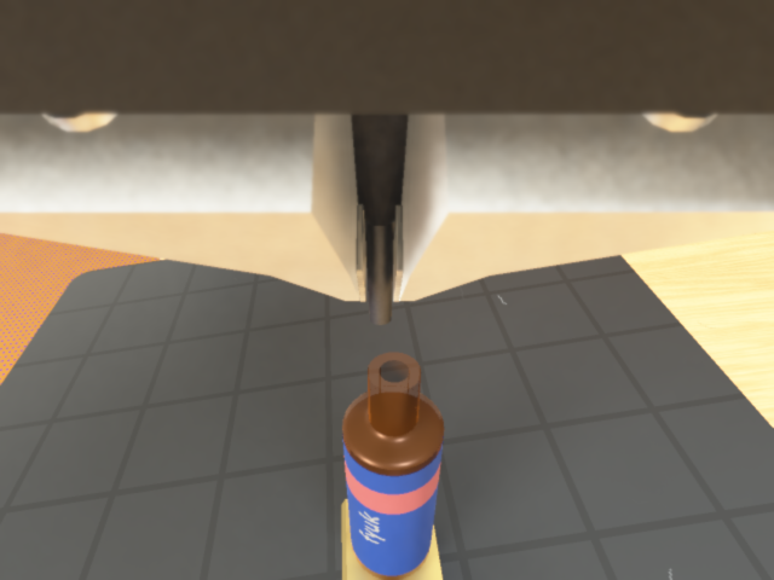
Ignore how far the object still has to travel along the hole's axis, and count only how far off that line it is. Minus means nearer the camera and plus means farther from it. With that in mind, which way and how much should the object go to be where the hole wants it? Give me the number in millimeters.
+2.4 mm
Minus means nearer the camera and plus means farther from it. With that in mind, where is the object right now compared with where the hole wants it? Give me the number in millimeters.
-2.4 mm
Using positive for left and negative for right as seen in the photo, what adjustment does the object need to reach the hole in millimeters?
-3.7 mm
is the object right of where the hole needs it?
no
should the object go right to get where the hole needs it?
yes
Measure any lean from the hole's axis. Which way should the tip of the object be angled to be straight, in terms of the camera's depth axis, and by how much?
Away from the camera, 8°
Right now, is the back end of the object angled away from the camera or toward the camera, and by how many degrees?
Away from the camera, 8 degrees
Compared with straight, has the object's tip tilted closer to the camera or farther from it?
Closer to the camera.
